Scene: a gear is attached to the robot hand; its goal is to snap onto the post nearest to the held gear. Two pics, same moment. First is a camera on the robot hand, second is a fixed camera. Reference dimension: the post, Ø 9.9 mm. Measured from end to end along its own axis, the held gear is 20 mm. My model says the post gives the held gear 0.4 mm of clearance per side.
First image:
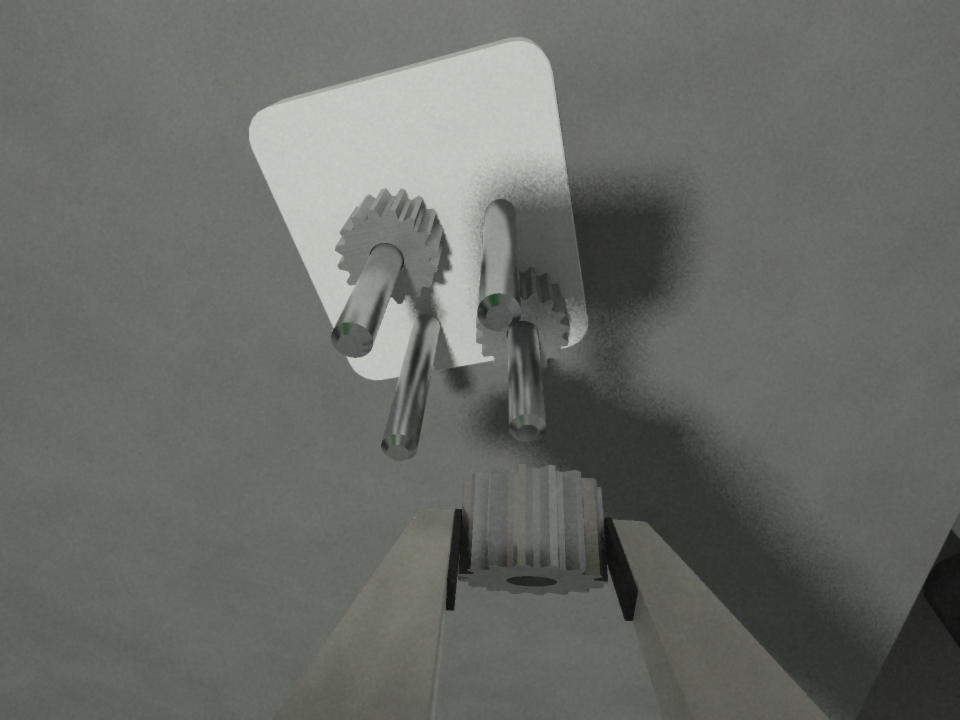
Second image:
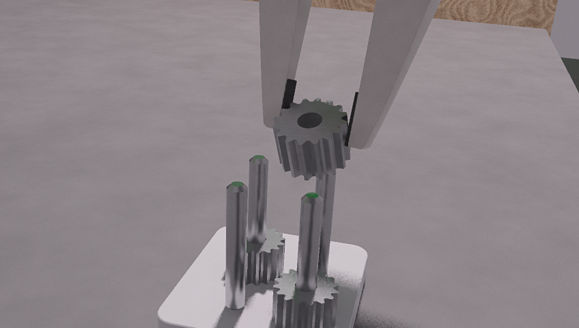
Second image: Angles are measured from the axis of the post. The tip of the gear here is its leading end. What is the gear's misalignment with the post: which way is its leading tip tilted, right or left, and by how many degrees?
Right, 10 degrees
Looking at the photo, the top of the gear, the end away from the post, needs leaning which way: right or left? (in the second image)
right
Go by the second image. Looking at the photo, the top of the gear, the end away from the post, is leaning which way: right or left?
left
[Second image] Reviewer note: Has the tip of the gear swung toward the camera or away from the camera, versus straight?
The tip has swung 20° away from the camera.
